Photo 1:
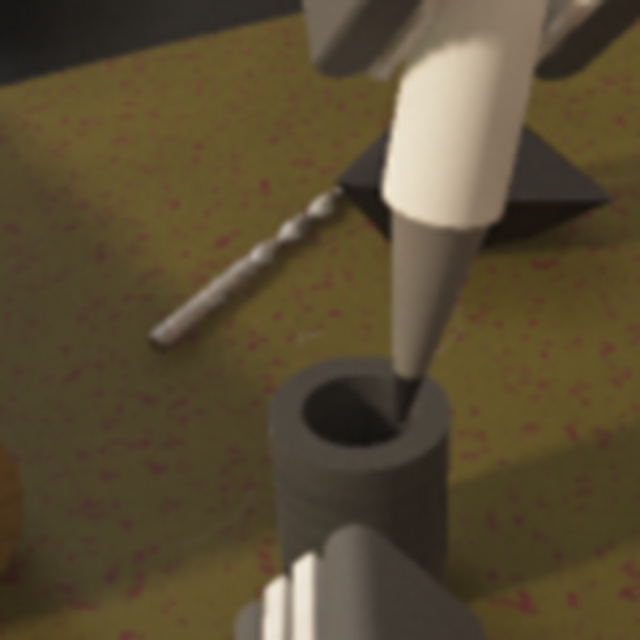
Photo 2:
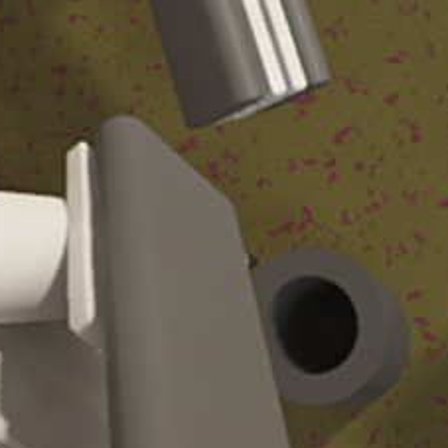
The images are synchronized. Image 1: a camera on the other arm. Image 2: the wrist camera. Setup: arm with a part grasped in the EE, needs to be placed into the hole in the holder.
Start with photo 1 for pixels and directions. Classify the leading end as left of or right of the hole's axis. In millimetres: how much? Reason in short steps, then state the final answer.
Leading end at (400, 420), hole at (359, 410)
Gap along the axis ≈ 5.4 mm
Pushed straight in, it lands at (400, 462)
Its miss has a component of 40.5 px right
Scale that way ≈ 10.13 px/mm
Offset = 40.5 / 10.13 = 4.0 mm
=> right, 4.0 mm
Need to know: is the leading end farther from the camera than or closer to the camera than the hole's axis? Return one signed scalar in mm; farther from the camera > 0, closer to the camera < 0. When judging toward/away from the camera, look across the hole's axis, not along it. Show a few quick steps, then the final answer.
Leading end at (400, 420), hole at (359, 410)
Gap along the axis ≈ 5.4 mm
Pushed straight in, it lands at (400, 462)
Its miss has a component of 53.5 px closer to the camera
Scale that way ≈ 6.54 px/mm
Offset = 53.5 / 6.54 = 8.2 mm
=> -8.2
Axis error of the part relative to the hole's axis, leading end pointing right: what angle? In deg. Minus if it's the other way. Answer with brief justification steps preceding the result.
Leading end at (400, 420)
30 mm back along its center line: (457, 127)
If it were straight, that would be at (400, 133)
The difference has a component of 58.3 px right
At about 12.19 px/mm, that's 58.3 / 12.19 = 4.8 mm
Its back end leans asin(4.8 / 30) = 9° that way, so its leading end points left
=> -9
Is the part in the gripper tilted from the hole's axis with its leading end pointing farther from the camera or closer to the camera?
closer
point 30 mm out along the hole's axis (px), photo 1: (353, 145)
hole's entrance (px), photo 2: (311, 324)
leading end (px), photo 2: (255, 261)
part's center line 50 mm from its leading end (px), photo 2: (37, 257)
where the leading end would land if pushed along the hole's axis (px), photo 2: (265, 266)
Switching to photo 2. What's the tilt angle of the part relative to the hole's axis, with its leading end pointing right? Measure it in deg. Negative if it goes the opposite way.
+8
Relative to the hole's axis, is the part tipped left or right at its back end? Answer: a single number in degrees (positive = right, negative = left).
-8
